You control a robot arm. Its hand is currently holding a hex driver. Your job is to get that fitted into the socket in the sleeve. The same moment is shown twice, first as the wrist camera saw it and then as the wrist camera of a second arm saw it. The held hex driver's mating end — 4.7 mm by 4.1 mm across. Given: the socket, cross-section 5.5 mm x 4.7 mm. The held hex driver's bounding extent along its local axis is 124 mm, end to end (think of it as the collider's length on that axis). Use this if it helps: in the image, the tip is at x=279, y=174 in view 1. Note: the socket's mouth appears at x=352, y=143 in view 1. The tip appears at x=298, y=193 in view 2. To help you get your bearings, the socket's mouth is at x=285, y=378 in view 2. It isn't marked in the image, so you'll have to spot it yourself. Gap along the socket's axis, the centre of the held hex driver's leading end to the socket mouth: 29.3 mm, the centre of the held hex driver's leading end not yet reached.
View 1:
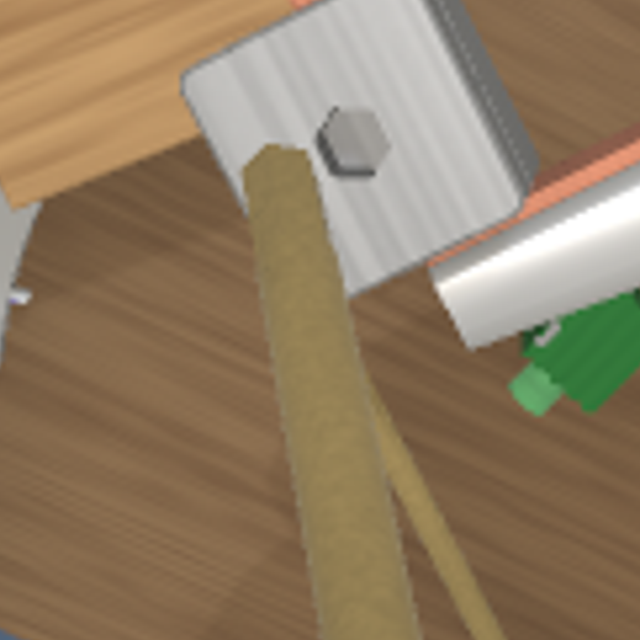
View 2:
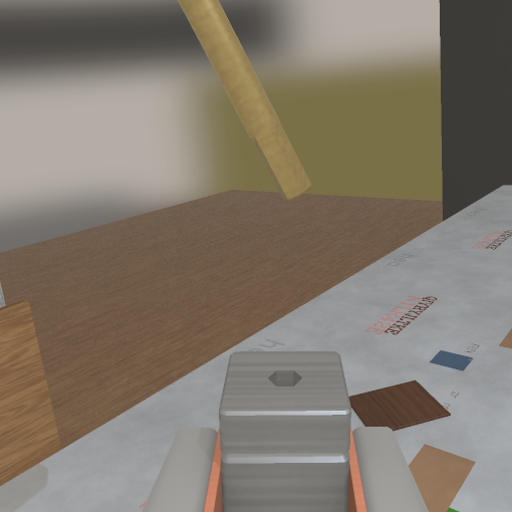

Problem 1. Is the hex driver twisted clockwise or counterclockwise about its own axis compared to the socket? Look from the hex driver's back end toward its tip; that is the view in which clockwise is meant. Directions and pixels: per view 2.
Clockwise

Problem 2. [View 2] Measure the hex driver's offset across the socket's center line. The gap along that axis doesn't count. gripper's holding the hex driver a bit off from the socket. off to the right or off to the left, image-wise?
to the right

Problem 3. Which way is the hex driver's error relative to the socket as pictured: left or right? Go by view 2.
Right

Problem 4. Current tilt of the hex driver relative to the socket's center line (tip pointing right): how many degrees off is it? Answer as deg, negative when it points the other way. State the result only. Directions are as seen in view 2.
27.2
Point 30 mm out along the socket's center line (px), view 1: x=296, y=203
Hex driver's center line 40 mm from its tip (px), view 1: x=365, y=608
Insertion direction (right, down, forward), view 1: [-0.02, -0.30, 0.95]
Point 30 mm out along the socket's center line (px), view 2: x=284, y=189
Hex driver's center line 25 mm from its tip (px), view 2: x=212, y=27
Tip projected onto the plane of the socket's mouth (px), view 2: x=297, y=377
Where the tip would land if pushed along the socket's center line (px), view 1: x=336, y=120

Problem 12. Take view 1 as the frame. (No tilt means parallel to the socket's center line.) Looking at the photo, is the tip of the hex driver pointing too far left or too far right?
It's pointing too far left.
